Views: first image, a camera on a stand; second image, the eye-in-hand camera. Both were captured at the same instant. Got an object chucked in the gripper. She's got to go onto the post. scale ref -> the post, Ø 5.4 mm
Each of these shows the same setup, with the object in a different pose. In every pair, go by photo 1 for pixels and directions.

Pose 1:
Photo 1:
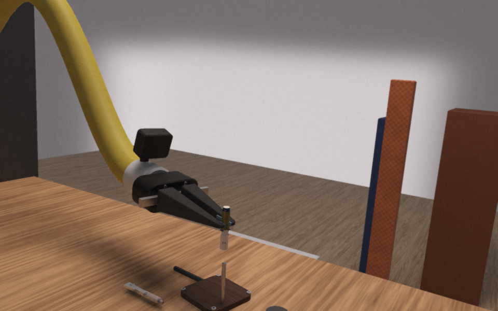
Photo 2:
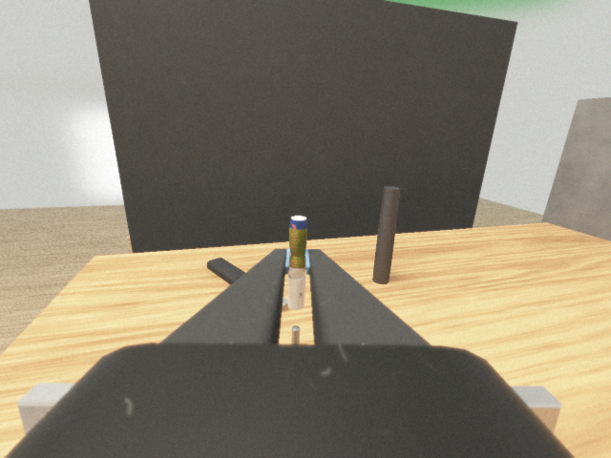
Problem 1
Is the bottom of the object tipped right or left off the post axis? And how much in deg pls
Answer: 0°

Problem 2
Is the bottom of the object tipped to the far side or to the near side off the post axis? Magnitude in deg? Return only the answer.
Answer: 1° to the far side

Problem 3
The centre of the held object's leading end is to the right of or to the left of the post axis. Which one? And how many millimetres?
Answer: 1.8 mm left

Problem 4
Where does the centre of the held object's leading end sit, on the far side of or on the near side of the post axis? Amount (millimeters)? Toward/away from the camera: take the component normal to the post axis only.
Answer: 2.1 mm to the far side

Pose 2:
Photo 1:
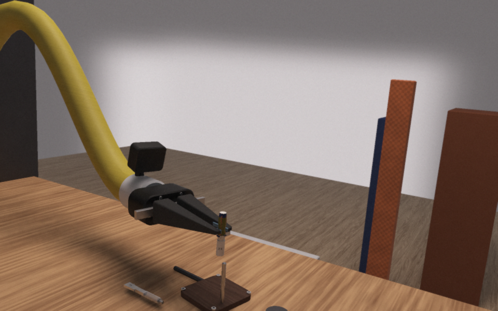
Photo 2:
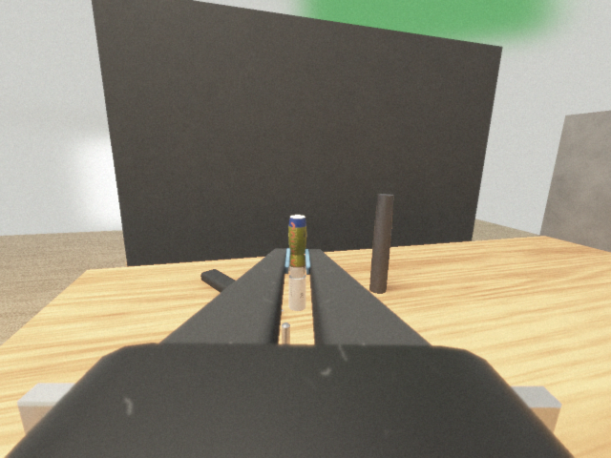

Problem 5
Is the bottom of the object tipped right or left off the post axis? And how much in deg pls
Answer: 1° left

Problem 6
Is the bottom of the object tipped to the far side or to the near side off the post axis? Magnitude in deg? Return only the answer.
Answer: 0°

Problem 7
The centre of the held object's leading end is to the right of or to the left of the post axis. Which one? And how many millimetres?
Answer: 6.0 mm left

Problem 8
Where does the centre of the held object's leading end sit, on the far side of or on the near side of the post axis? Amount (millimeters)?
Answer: 3.7 mm to the near side

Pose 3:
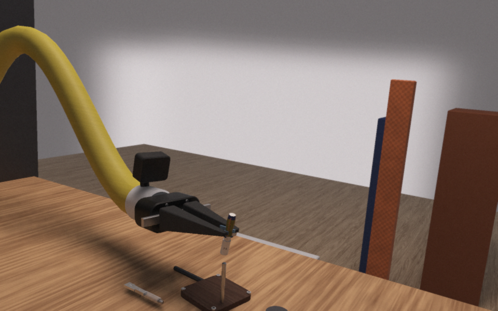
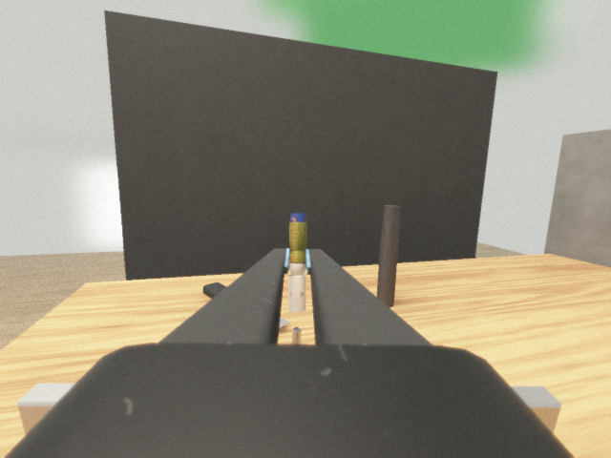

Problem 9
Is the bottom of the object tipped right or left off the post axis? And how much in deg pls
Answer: 8° left

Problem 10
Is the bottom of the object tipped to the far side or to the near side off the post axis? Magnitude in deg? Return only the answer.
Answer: 8° to the far side

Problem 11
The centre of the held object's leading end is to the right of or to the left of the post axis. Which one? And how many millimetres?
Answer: 1.2 mm left

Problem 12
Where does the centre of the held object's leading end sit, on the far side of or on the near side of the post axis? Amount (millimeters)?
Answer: 1.3 mm to the far side
